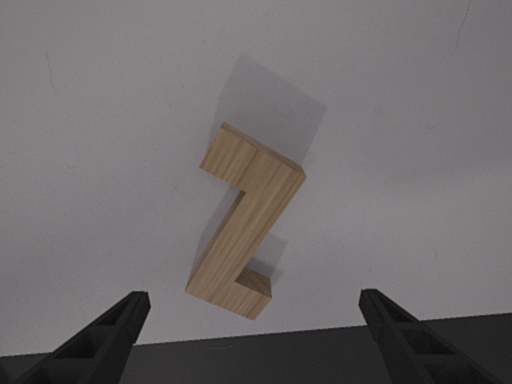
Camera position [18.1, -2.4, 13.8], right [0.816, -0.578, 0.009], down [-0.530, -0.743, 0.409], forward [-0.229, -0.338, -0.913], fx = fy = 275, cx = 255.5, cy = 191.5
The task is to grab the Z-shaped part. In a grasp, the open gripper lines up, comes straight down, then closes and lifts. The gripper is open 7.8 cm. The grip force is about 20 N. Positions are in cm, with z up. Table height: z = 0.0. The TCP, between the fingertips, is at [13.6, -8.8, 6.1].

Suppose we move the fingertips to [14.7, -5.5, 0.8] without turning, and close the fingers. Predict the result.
It's held firmly, and lifts cleanly.

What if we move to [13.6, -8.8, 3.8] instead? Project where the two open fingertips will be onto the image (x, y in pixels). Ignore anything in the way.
[168, 259] and [341, 258]

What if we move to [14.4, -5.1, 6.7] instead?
[74, 227] and [334, 225]

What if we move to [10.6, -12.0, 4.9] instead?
[159, 348] and [322, 346]
